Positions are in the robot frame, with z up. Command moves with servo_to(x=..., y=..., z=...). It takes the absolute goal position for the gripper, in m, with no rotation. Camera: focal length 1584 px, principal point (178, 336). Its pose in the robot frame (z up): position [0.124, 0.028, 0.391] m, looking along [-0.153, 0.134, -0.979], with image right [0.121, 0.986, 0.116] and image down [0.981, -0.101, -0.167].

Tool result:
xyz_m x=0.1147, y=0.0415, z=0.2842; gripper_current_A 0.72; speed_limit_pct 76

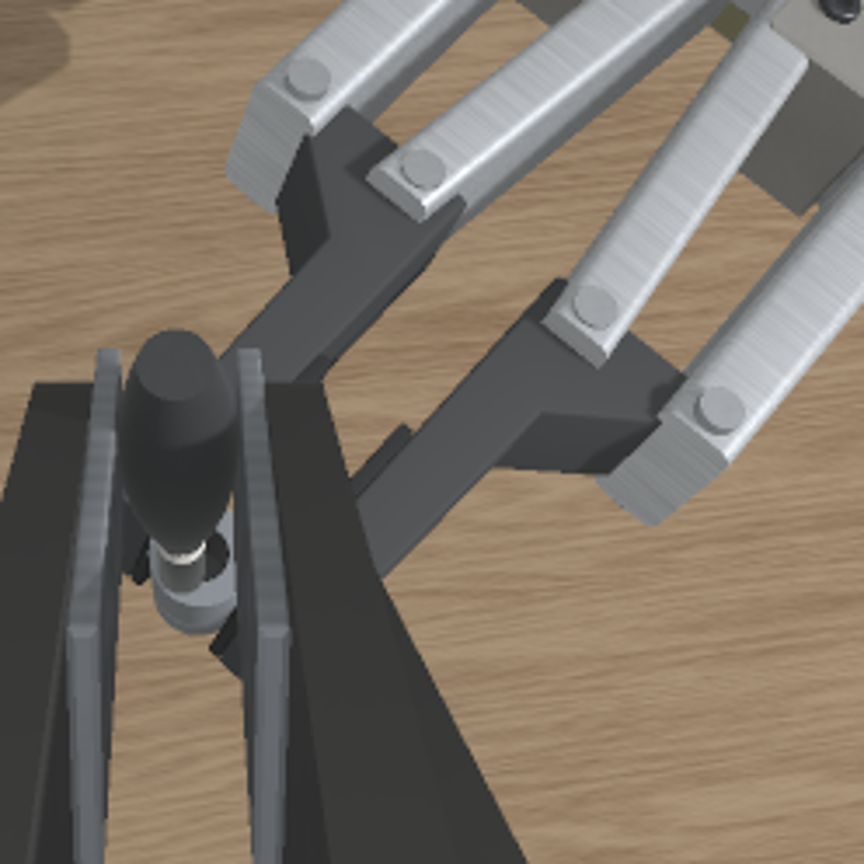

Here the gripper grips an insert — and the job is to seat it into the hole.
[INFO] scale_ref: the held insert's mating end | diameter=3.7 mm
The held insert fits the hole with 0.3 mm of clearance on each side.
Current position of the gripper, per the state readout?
x=0.1147, y=0.0415, z=0.2842
